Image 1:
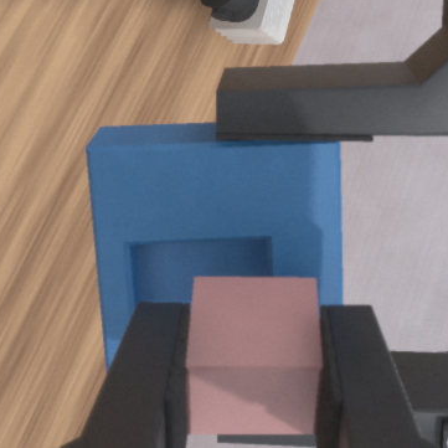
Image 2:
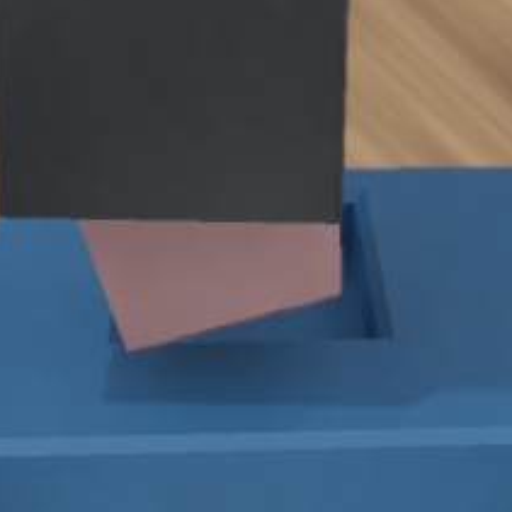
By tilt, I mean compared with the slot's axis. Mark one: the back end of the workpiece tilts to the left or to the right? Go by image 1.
right
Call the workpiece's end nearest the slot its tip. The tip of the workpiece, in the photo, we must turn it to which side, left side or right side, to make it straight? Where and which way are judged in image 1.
right
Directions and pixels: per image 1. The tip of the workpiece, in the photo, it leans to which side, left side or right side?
left
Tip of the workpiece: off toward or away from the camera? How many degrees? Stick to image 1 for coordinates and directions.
Toward, 18.2°
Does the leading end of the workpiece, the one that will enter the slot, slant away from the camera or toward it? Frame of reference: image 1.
toward
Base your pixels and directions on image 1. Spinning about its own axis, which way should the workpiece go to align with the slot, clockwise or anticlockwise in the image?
It should go anticlockwise.
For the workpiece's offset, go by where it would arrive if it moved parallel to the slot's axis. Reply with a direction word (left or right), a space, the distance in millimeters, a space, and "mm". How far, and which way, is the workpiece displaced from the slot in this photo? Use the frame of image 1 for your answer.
right 10.4 mm
